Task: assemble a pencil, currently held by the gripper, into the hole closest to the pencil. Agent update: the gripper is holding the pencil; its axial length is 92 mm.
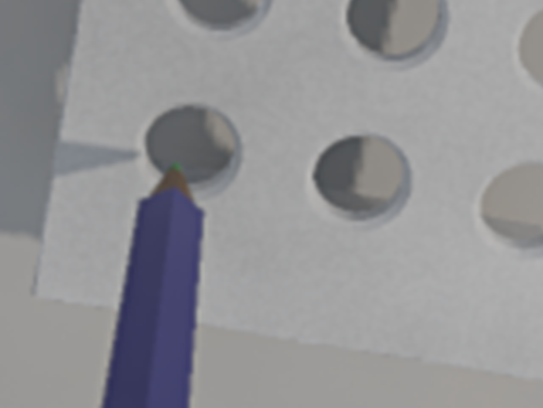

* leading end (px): (175, 165)
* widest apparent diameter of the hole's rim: 93 px
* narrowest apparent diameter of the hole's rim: 86 px
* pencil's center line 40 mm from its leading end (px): (151, 353)
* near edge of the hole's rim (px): (194, 109)
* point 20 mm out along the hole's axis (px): (178, 230)
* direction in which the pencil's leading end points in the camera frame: [-0.01, -0.24, 0.97]
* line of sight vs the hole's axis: 22.8°
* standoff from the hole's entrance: 3.5 mm
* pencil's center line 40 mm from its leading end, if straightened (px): (148, 353)
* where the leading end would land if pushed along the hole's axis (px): (177, 153)
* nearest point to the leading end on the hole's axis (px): (186, 164)
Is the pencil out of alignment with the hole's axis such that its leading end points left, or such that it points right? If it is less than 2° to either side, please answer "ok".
ok
